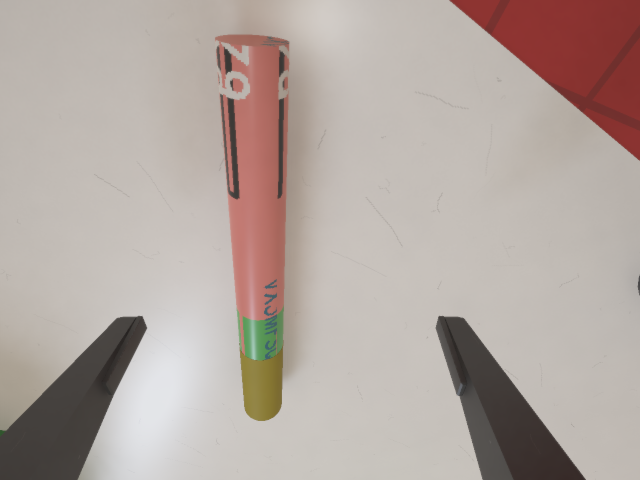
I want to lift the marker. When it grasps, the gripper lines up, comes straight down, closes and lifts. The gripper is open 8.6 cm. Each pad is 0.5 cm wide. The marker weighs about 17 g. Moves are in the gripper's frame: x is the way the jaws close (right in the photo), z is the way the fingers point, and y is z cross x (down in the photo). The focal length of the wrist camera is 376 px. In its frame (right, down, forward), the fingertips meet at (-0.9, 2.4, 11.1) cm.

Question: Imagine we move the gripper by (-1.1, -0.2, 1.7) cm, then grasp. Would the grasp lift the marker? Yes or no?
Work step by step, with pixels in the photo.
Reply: Open fingertips: (130, 279) and (391, 278)
Their height above the table: 0.6 cm
Way in: clear.
The fingers overlap it by 1.0 cm from their tips.
Width at the pads: 1.5 cm
Once gripped, the pads press on it about 5° from head-on.
Weight: about 17 g
Center of mass: (259, 282), 0.0 cm horizontally from the middle of where it's gripped
The pads can hold that.
Answer: Yes

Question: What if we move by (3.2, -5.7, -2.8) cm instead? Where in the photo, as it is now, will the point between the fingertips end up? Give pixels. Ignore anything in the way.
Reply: (476, 194)

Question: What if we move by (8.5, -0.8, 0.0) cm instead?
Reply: (592, 301)

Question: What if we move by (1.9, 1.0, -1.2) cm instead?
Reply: (357, 377)

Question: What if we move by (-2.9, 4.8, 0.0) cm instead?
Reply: (219, 410)
